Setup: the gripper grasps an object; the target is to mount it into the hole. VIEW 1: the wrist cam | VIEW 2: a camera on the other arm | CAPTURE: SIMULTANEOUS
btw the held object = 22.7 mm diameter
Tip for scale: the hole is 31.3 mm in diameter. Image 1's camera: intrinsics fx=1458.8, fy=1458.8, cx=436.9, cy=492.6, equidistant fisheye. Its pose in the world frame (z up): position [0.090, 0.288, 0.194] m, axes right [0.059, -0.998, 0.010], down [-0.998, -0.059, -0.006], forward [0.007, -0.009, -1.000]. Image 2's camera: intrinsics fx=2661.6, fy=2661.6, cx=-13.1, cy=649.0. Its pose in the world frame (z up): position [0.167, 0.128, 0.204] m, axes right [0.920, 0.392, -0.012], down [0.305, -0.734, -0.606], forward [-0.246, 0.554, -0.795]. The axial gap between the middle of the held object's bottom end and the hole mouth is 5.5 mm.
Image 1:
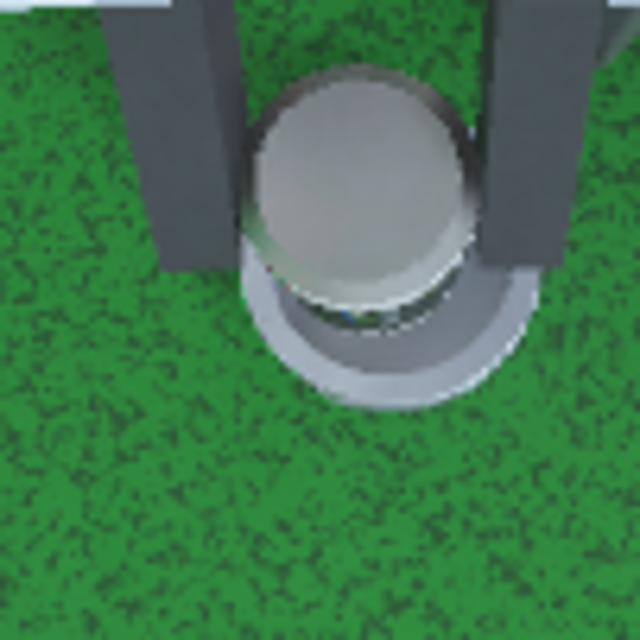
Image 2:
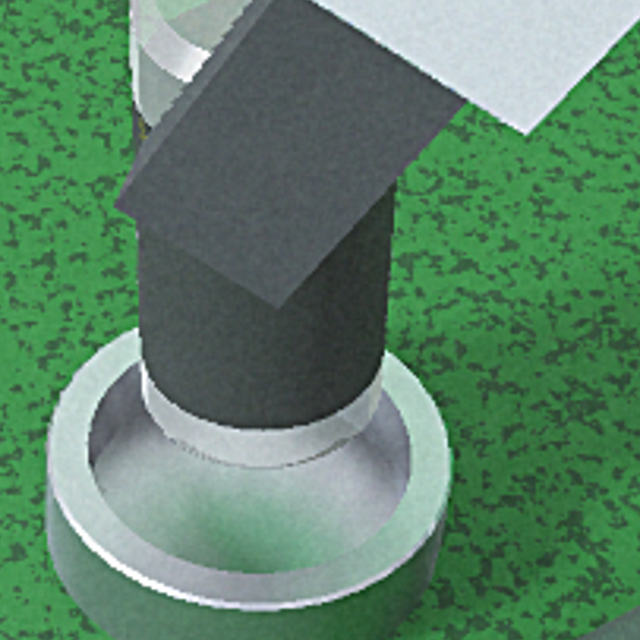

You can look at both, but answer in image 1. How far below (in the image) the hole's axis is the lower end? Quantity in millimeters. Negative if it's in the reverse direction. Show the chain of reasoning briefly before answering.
Lower end at [371, 244], hole at [390, 252]
Gap along the axis ≈ 5.5 mm
Pushed straight in, it lands at [372, 251]
Its miss has a component of 1.1 px up in the image
Scale that way ≈ 7.75 px/mm
Offset = 1.1 / 7.75 = 0.1 mm
=> -0.1

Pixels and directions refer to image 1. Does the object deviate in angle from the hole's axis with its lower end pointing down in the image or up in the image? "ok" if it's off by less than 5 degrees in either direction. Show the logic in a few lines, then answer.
Lower end at [371, 244]
30 mm back along its center line: [363, 208]
If it were straight, that would be at [360, 192]
The difference has a component of 15.7 px down in the image
At about 9.49 px/mm, that's 15.7 / 9.49 = 1.7 mm
Its upper end leans asin(1.7 / 30) = 3° that way, so its lower end points up in the image
=> ok
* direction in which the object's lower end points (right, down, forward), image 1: [-0.02, -0.05, 1.00]
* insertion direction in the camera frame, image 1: [-0.01, 0.01, 1.00]
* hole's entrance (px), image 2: [249, 447]
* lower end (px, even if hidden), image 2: [261, 393]
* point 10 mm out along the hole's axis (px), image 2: [256, 376]
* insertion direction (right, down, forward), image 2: [0.01, 0.61, 0.80]
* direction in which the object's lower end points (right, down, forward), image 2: [0.07, 0.61, 0.79]
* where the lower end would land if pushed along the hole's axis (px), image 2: [257, 432]

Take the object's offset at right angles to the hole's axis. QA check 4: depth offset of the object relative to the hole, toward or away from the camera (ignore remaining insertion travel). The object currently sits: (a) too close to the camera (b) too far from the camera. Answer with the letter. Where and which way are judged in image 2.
b
